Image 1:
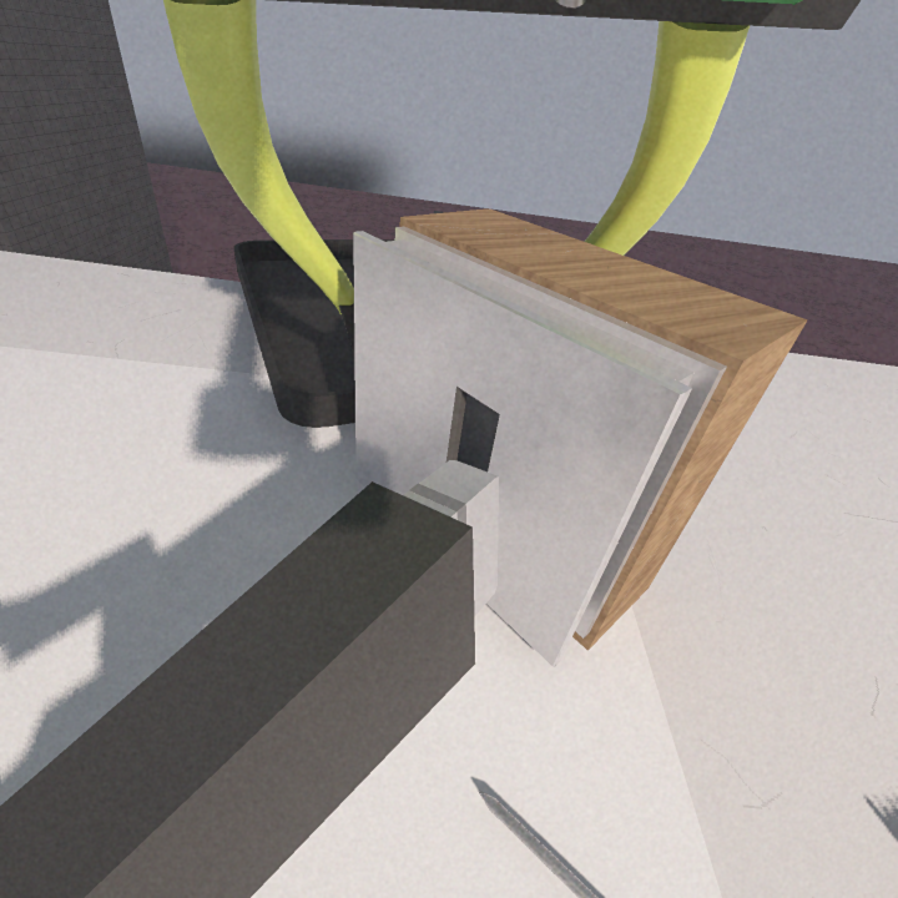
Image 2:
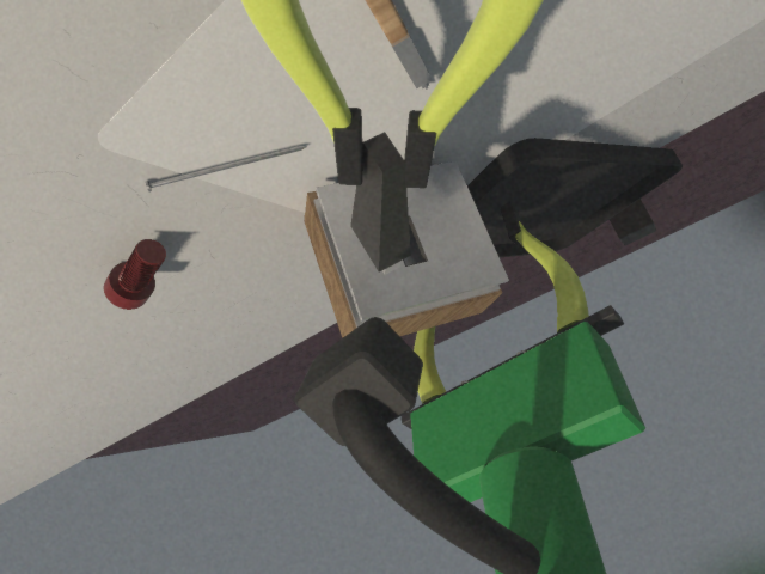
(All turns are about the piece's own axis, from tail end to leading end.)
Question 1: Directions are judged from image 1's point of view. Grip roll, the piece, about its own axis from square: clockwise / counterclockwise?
counterclockwise
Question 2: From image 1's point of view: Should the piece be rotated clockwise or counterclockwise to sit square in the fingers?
clockwise
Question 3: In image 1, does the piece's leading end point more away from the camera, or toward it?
away
